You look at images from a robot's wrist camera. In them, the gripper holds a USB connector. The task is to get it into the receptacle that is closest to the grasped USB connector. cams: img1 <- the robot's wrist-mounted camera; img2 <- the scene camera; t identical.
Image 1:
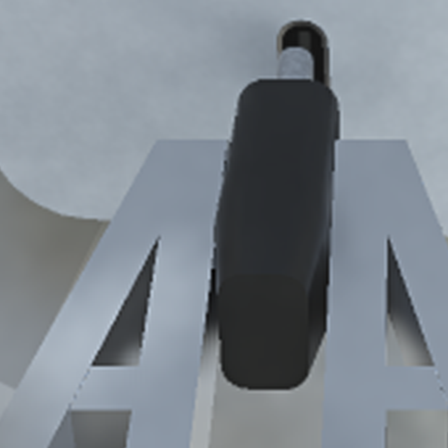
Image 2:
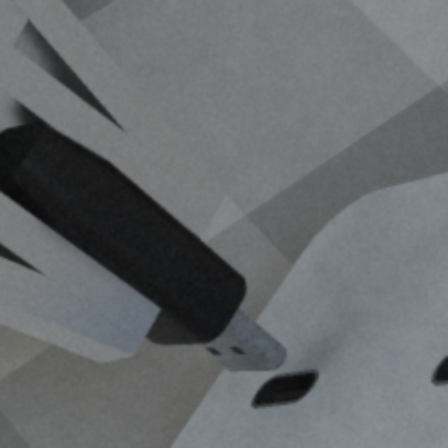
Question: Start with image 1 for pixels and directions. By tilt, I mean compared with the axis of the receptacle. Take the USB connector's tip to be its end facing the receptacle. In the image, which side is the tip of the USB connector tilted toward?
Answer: Left
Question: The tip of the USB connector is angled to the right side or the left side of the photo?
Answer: It is angled to the left side.
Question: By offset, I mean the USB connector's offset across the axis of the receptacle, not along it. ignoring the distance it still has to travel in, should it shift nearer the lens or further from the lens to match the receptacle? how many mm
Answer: further from the lens, 0.7 mm
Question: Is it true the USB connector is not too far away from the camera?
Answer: Yes
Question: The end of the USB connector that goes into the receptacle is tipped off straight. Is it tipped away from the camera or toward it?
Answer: away
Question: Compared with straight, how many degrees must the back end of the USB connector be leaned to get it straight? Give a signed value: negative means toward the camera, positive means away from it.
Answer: +5.6°
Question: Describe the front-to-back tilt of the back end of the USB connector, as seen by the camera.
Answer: Leaning toward the camera
